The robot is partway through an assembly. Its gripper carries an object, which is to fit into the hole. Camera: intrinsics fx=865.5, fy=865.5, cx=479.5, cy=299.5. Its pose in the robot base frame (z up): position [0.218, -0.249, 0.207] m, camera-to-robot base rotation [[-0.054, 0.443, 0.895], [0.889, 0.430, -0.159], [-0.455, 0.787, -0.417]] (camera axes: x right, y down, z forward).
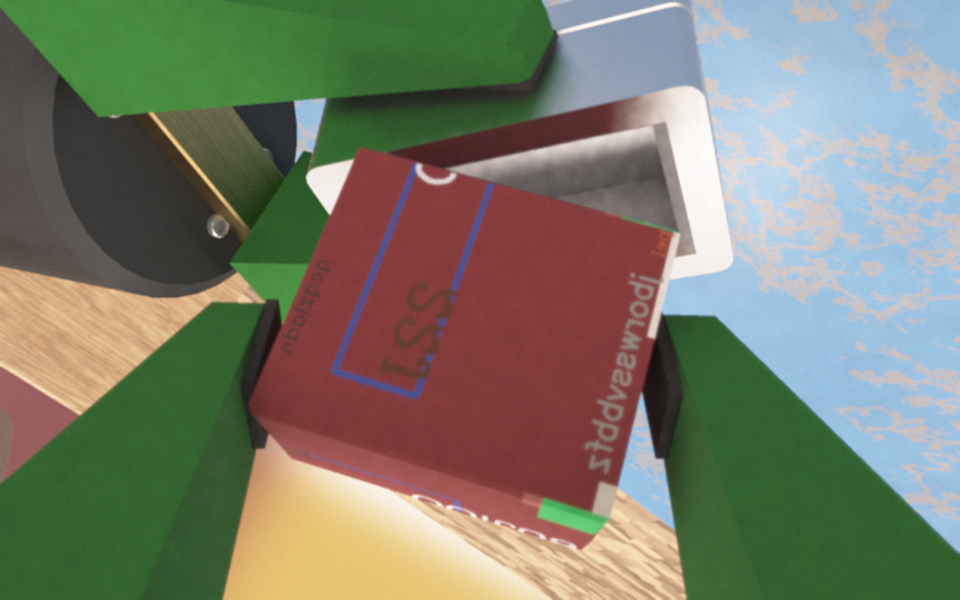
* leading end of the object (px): x=514, y=229
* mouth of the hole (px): x=527, y=222
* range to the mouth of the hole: 12.8 cm
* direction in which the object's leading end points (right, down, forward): [0.30, -0.88, 0.38]
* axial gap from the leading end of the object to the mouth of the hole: 9.0 mm
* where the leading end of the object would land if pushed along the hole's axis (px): x=516, y=180

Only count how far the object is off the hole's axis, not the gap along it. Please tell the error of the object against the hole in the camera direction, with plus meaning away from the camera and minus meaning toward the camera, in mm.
-8.6 mm

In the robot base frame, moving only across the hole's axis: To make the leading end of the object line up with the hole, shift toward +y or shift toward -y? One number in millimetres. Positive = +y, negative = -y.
2.8

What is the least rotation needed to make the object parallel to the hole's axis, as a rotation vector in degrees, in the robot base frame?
[-13, -13, 3]

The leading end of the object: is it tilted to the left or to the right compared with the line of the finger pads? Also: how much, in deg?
16° right

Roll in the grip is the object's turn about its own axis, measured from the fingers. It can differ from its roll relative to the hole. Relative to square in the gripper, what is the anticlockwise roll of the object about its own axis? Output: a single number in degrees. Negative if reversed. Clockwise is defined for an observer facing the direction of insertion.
2

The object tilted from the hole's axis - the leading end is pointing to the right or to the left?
right

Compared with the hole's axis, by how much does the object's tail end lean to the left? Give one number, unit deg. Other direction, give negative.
14

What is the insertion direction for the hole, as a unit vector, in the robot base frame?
[0.17, -0.39, -0.91]

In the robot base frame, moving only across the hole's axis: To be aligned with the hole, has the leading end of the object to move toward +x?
yes

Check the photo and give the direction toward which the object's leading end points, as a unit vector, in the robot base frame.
[-0.07, -0.17, -0.98]

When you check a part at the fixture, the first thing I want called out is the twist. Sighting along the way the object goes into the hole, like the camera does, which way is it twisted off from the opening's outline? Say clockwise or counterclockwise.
clockwise

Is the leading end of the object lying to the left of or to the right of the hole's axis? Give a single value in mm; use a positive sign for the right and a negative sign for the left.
-1.8

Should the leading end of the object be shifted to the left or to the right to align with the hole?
right

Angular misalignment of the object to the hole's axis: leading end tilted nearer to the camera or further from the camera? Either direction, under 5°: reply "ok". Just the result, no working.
nearer

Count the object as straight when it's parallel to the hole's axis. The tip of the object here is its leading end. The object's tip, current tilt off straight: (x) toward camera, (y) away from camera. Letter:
x
